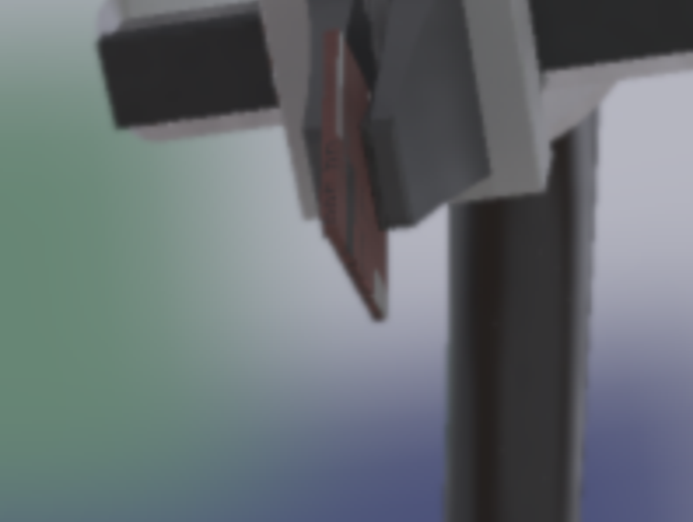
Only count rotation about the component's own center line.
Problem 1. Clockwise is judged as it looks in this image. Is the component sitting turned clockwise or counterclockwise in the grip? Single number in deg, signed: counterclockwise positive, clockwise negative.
4
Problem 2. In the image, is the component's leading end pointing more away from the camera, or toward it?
Toward
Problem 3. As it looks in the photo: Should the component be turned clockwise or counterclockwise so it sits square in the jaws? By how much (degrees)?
4 deg clockwise
